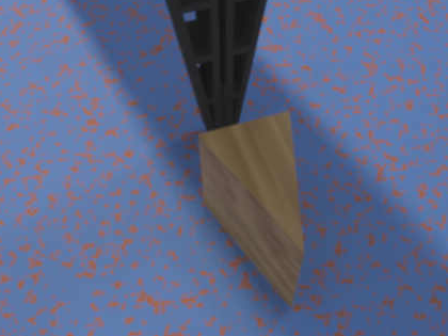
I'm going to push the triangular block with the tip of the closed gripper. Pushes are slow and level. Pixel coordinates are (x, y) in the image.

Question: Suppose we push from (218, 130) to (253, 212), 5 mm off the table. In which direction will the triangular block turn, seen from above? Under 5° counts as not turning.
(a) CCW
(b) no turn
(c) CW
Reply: b
